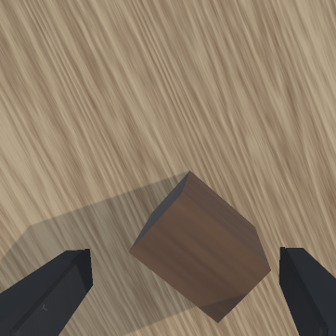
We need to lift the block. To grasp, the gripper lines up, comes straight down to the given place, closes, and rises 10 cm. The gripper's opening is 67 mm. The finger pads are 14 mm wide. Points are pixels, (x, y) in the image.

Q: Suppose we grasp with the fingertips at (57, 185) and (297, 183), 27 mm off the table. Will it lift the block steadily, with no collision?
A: No
